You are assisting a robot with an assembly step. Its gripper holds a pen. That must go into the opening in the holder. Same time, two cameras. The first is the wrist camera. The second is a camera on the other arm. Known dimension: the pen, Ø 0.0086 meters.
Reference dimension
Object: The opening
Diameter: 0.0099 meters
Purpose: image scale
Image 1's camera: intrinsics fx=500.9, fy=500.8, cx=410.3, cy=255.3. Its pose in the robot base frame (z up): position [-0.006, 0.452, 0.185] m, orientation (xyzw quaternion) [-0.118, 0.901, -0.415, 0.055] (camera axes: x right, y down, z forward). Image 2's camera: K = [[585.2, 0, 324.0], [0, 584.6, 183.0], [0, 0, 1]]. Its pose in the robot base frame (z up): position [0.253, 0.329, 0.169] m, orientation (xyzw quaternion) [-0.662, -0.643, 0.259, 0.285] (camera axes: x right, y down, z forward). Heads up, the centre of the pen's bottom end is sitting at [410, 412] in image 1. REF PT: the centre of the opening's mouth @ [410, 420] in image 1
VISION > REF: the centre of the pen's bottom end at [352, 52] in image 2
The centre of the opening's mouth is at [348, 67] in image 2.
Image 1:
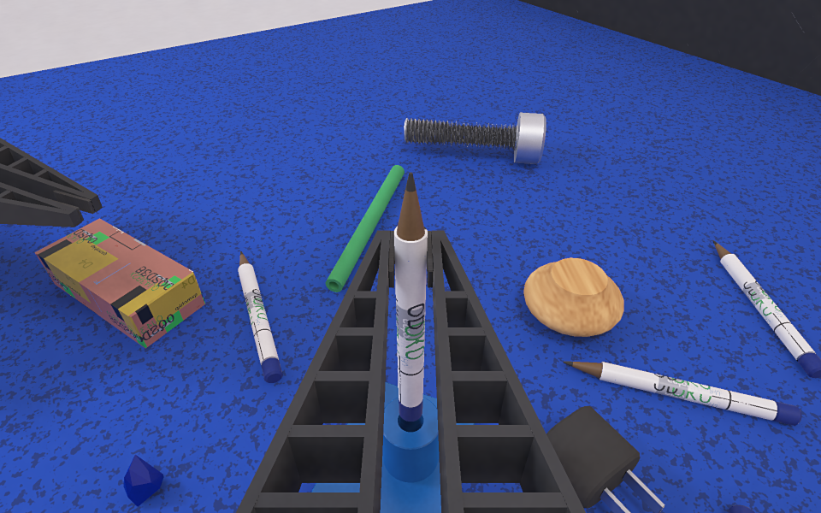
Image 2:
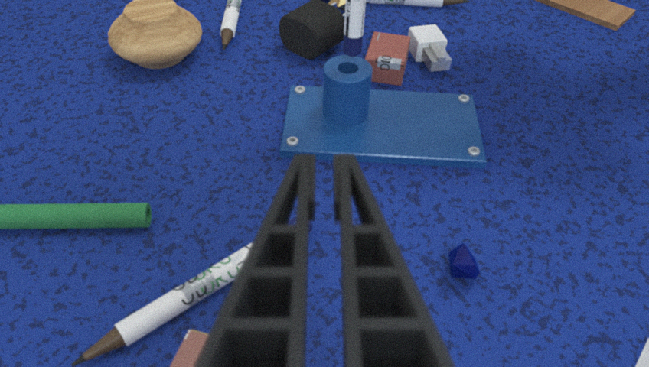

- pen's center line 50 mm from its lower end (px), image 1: [410, 319]
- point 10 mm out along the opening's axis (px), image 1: [410, 405]
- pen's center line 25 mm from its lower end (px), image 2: [355, 2]
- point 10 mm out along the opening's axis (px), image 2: [349, 49]
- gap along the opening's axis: 8 mm
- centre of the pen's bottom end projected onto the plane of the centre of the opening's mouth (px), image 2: [351, 67]
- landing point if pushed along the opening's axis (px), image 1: [410, 424]

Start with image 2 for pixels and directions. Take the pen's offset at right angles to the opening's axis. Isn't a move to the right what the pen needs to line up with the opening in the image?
No

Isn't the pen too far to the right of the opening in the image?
Yes

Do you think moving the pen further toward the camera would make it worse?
No

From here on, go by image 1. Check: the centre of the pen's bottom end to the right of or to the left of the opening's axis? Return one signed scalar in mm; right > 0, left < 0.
0
